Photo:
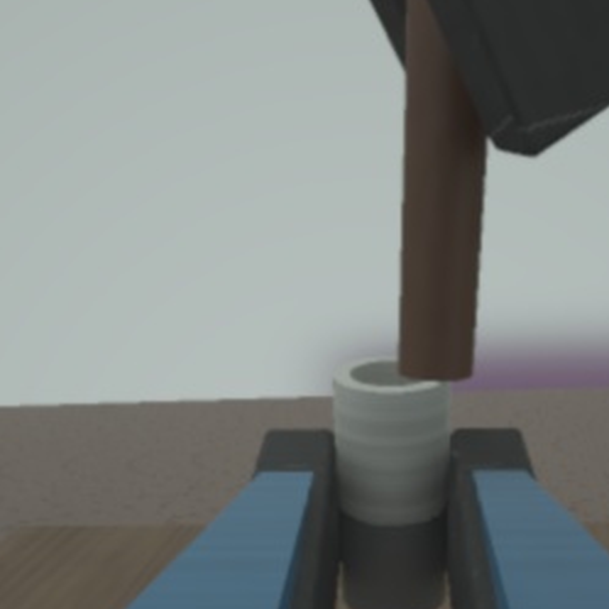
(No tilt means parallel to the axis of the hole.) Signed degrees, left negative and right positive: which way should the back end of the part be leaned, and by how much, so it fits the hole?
-2°
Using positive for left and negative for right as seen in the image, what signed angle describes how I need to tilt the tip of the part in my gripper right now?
-2°
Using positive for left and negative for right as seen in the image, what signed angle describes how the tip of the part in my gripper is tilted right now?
2°
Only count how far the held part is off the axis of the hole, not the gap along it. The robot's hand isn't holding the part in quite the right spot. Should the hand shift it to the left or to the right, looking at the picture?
It should shift it to the left.
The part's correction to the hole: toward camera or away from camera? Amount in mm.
Away from camera, 13.3 mm.
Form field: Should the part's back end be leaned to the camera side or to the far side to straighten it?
The back end should be leaned 4° to the camera side.
